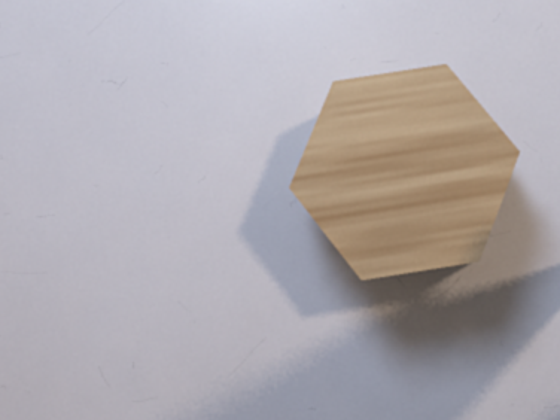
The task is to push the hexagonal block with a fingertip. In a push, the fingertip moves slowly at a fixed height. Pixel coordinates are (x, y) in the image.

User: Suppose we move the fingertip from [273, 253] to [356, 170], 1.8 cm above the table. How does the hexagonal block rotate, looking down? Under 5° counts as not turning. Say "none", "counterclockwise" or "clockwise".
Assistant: clockwise
